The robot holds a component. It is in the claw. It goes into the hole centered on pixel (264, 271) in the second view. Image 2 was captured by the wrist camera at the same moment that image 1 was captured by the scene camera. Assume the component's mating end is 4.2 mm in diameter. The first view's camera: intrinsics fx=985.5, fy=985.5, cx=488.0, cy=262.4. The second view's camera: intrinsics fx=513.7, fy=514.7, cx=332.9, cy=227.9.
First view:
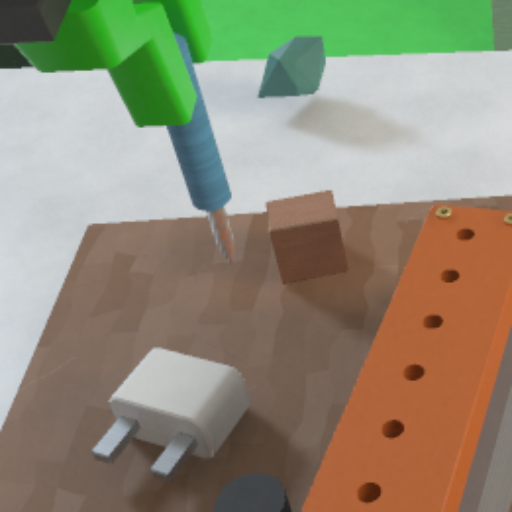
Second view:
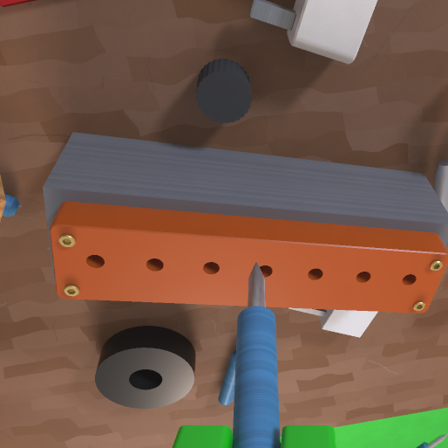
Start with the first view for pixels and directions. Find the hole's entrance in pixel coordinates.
[413, 372]
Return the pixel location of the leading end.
[232, 263]
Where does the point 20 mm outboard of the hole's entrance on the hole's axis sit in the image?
[405, 318]
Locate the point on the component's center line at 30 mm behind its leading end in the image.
[201, 164]
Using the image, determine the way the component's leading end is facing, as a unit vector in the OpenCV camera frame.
[0.05, 0.73, 0.69]
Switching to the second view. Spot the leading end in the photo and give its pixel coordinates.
[256, 263]
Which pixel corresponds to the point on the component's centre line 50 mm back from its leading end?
[256, 435]
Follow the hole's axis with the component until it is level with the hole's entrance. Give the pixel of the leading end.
[250, 182]
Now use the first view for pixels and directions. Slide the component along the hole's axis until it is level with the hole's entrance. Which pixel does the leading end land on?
[267, 382]
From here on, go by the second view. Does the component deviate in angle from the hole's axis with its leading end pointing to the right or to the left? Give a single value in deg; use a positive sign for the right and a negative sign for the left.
+3
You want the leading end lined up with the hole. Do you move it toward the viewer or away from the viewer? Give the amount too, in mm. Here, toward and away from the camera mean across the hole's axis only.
away, 39.2 mm
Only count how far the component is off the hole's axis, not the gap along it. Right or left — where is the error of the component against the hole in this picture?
Left
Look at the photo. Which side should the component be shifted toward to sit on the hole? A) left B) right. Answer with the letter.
B
